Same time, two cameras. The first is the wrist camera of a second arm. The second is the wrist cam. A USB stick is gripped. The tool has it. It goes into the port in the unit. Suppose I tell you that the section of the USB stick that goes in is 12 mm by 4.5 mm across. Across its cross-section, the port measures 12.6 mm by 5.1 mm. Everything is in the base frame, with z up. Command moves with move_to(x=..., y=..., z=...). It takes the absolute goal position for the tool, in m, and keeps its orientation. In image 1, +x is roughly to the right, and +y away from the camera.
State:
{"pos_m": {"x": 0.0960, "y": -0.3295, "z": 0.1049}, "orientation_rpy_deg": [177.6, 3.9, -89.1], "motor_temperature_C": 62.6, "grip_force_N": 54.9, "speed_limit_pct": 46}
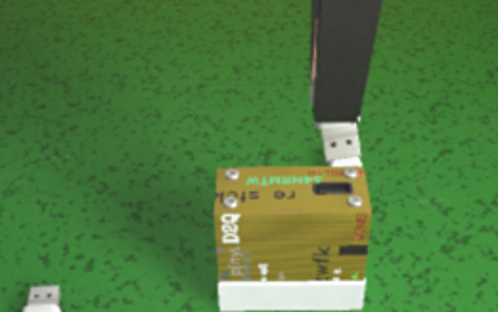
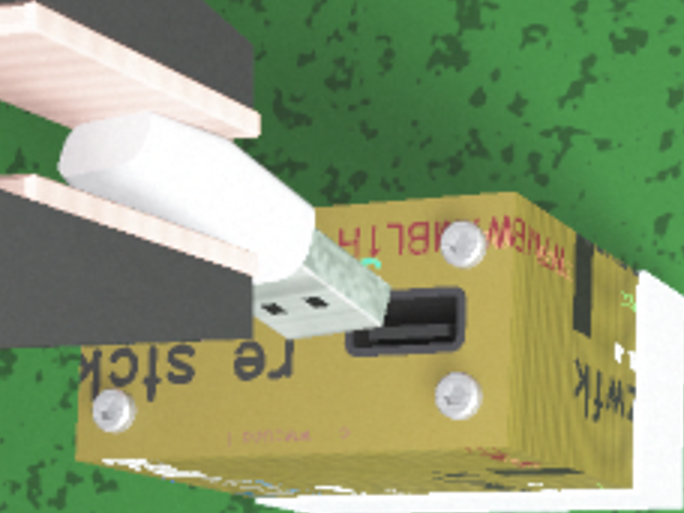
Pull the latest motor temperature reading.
62.6 C
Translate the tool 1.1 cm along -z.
move_to(x=0.0960, y=-0.3295, z=0.0939)
